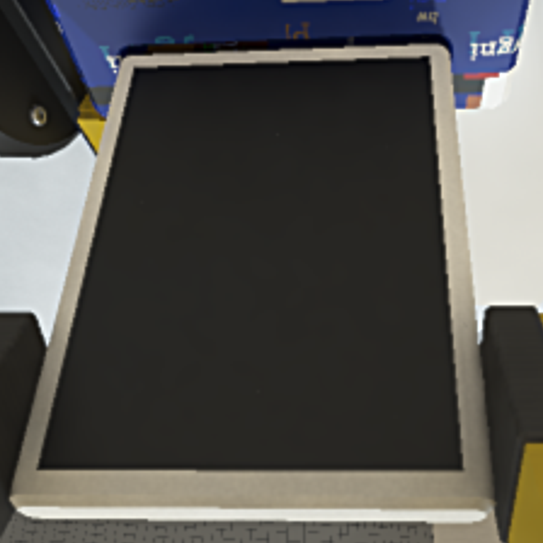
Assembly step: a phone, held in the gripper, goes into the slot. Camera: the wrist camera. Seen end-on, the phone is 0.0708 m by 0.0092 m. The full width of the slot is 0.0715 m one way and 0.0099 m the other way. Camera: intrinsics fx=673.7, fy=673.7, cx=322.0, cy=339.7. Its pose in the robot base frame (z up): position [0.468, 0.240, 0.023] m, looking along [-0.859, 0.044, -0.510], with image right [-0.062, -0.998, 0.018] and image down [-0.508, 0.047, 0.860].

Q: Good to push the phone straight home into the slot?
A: Yes. It's lined up and straight, so push it straight in.
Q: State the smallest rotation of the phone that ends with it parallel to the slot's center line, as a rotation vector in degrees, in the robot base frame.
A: [0, 0, 0]
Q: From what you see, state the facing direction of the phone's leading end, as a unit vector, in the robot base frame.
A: [0.02, -0.04, -1.00]
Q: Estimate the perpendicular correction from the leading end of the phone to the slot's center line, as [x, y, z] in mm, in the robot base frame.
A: [0.0, 0.2, 0.0]
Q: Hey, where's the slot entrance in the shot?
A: (282, 62)
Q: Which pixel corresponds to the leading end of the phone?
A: (283, 64)
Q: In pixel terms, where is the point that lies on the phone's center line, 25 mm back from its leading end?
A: (276, 148)
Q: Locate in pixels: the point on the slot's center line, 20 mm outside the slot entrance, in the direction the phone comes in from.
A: (277, 127)
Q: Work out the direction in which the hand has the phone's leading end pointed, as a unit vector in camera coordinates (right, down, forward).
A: [0.02, -0.87, 0.49]
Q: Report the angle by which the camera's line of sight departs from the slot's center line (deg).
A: 38°
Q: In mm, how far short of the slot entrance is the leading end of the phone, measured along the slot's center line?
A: 1 mm
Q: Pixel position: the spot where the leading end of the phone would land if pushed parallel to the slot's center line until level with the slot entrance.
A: (283, 61)
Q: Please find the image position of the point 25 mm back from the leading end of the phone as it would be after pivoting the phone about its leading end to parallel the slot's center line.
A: (276, 148)
